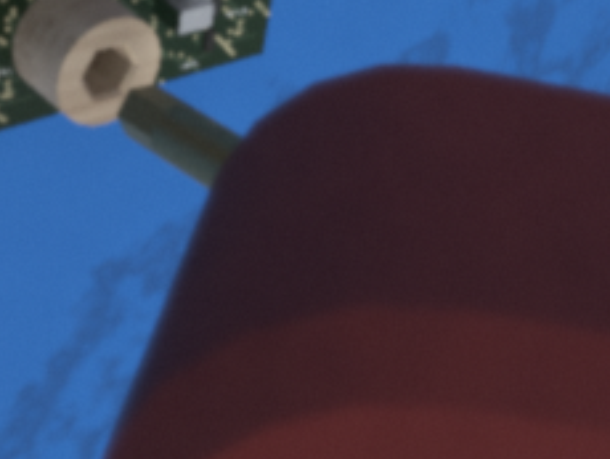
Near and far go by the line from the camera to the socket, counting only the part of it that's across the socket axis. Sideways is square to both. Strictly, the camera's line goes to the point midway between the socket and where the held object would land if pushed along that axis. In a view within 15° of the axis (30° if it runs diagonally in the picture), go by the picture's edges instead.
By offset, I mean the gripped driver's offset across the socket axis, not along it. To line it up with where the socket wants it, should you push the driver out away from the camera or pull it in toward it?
Push out

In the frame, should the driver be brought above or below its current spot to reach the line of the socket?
Above

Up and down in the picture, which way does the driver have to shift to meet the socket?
Up

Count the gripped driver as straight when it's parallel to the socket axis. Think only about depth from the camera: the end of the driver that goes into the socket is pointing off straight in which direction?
Away from the camera

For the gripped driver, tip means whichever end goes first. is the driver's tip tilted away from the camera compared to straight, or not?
yes

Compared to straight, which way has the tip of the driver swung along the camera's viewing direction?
Away from the camera

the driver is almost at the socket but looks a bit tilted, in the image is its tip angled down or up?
its tip is angled down.

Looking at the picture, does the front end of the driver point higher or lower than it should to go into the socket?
lower
